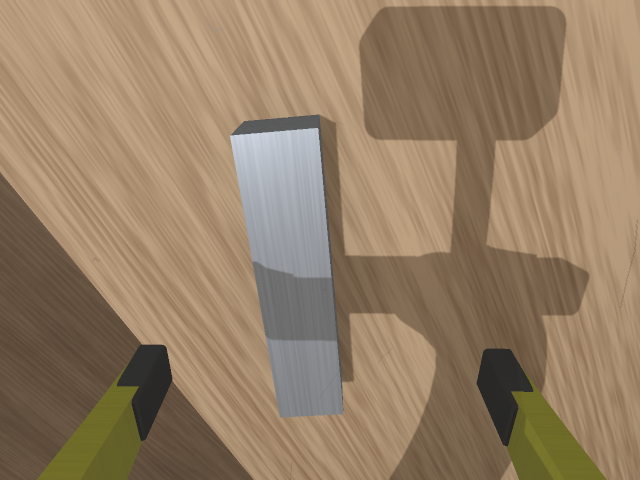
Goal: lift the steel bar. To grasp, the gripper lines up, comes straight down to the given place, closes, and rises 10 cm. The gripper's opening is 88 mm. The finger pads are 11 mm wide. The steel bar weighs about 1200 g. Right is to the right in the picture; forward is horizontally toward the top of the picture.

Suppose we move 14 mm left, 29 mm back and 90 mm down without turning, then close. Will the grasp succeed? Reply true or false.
true

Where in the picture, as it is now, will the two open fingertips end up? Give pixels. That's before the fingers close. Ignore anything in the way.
(210, 285) and (384, 287)

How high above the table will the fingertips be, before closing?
11 mm
